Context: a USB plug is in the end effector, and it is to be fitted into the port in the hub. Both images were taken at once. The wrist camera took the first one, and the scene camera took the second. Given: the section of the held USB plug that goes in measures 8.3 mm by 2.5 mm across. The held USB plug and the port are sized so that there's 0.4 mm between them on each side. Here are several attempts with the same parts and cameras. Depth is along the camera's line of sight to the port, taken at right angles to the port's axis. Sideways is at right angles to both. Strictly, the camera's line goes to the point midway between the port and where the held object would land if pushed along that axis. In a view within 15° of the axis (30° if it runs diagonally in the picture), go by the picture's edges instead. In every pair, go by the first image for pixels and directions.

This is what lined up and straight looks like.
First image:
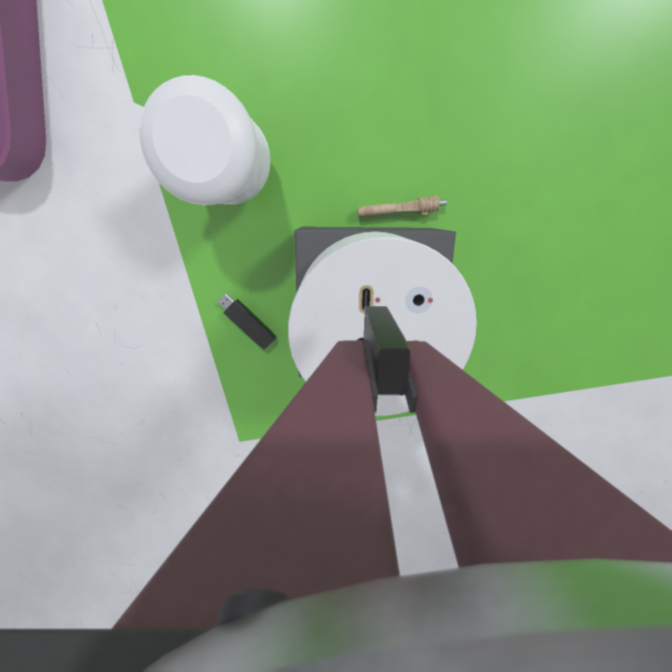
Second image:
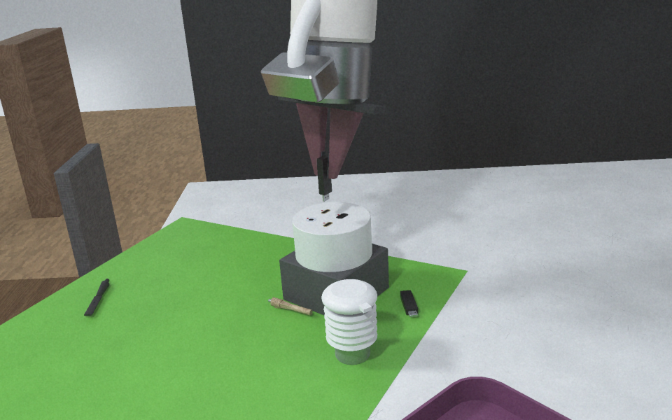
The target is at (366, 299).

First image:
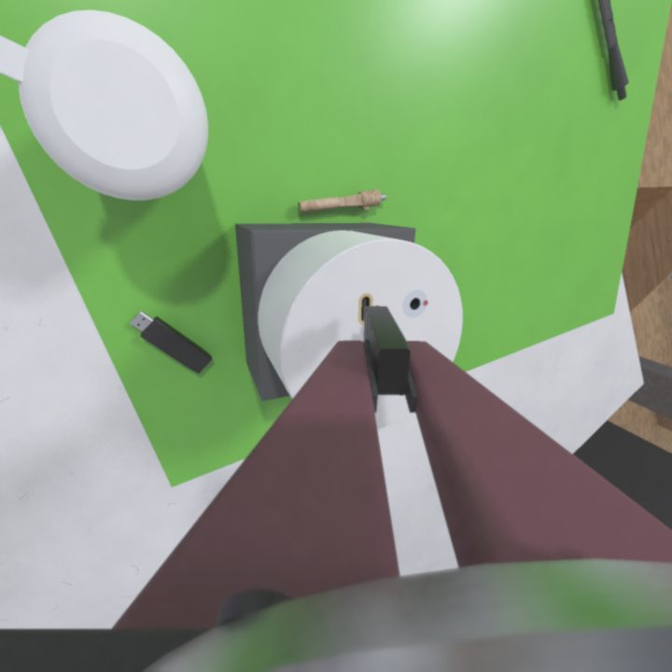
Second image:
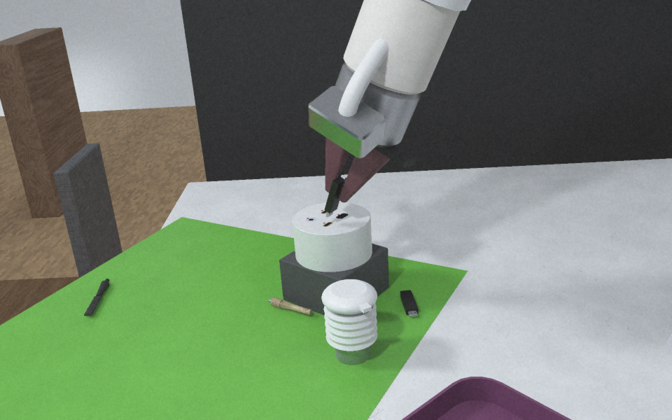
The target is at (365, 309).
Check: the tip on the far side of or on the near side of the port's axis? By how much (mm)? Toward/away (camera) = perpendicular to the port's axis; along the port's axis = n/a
2.0 mm to the near side
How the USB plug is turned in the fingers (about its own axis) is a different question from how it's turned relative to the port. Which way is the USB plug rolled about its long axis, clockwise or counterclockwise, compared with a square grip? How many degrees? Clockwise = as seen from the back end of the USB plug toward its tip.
0.0 degrees
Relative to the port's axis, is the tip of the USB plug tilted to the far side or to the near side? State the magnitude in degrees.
19.5 degrees to the far side
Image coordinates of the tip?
(372, 317)
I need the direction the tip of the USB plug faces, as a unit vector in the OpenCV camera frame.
[-0.01, -0.33, 0.94]
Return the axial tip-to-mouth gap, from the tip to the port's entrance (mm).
9.7

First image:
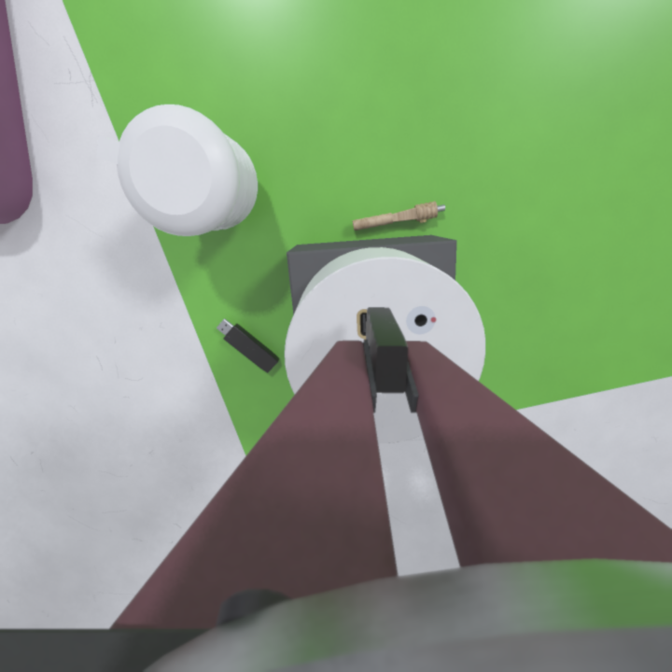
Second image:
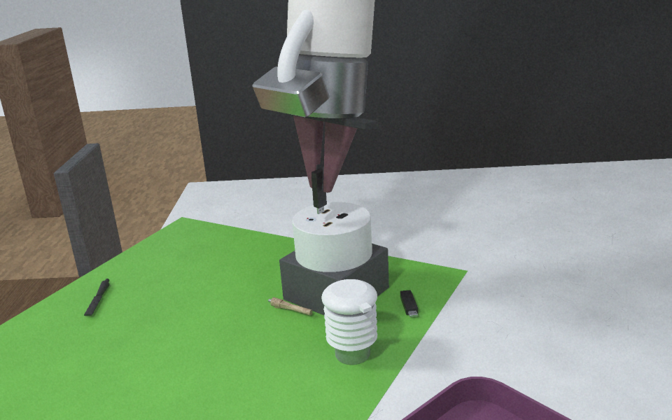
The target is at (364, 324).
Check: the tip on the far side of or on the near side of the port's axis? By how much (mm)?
4.6 mm to the near side
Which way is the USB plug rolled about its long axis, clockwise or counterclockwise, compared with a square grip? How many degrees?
0.0 degrees
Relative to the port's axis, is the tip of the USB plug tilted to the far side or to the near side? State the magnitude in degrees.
1.7 degrees to the far side
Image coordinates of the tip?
(375, 319)
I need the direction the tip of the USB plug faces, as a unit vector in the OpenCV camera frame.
[0.03, -0.30, 0.95]
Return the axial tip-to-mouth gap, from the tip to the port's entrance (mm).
13.4

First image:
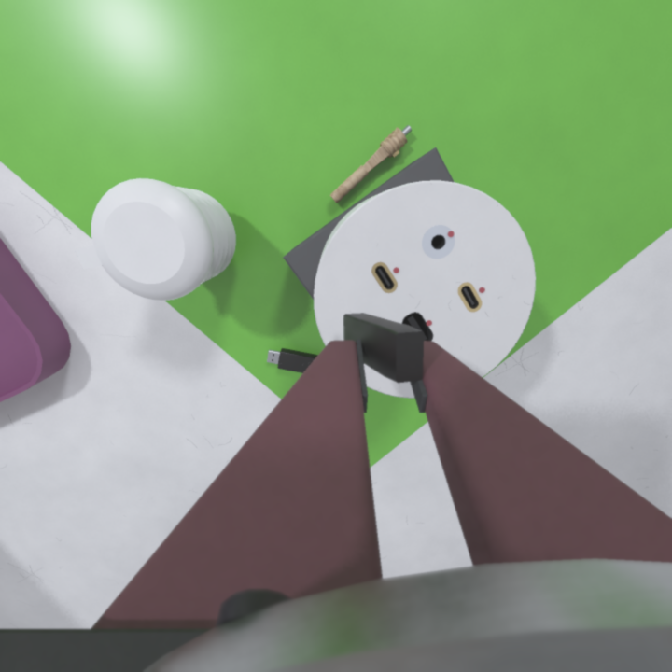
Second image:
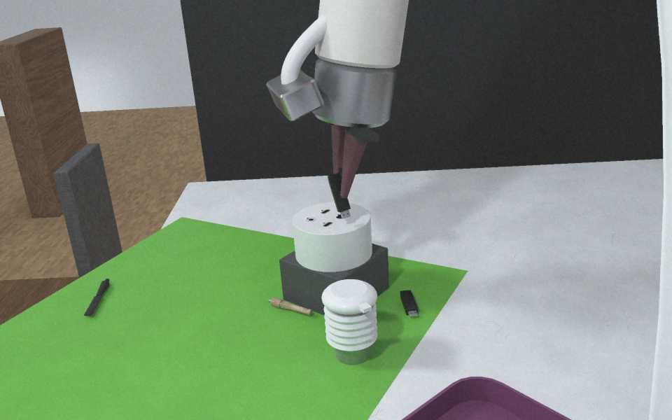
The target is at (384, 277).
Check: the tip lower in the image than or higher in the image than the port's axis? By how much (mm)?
14.5 mm lower
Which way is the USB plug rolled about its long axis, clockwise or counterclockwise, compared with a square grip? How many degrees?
1.4 degrees counterclockwise
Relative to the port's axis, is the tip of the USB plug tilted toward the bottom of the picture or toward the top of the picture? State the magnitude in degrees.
8.8 degrees down
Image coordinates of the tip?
(346, 328)
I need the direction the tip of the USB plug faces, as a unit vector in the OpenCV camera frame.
[-0.30, -0.17, 0.94]
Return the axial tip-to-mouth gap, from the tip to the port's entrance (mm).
9.3
